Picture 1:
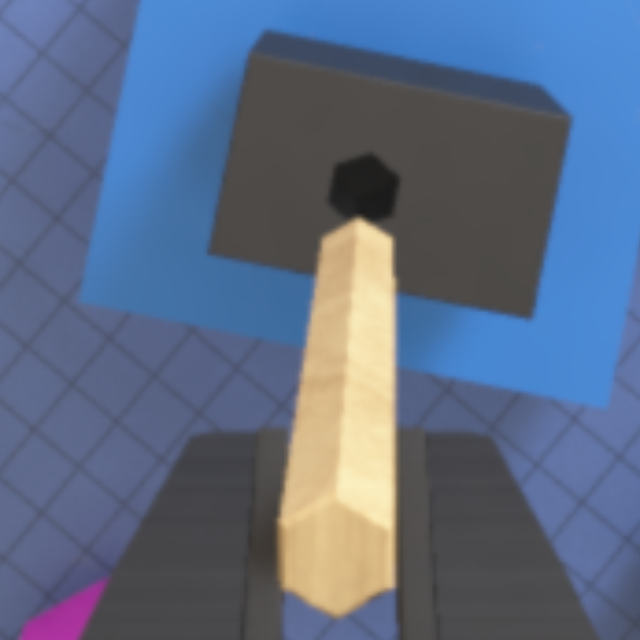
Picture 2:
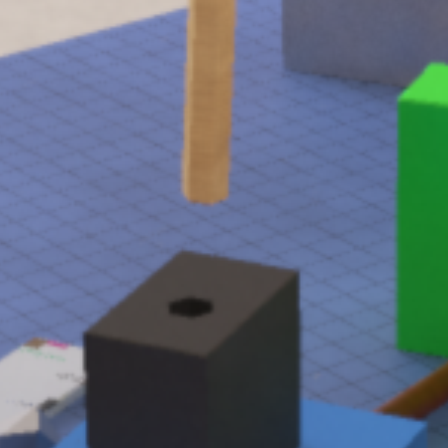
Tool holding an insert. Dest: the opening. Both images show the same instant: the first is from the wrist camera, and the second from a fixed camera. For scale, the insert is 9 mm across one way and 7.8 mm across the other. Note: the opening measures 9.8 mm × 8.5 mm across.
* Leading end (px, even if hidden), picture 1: x=357, y=257
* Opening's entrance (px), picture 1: x=363, y=190
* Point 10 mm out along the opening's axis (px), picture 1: x=364, y=204
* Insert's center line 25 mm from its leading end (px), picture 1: x=352, y=328
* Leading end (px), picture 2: x=204, y=196
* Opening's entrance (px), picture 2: x=191, y=307
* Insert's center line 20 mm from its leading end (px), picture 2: x=208, y=97
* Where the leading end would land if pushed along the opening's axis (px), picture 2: x=207, y=310
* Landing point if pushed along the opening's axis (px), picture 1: x=358, y=217

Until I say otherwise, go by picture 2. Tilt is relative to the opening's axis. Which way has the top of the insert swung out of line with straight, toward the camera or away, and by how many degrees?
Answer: Toward the camera, 2°

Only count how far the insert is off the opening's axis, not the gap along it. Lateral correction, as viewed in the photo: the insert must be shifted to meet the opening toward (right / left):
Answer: Left

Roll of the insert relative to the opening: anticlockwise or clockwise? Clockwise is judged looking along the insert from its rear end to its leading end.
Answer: Anticlockwise

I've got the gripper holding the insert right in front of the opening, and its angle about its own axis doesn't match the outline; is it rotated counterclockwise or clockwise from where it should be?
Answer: It's rotated 11° counterclockwise from where it should be.

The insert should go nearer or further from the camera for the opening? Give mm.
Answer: Further, 1.6 mm.

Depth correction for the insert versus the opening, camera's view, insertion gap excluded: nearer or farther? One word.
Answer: farther
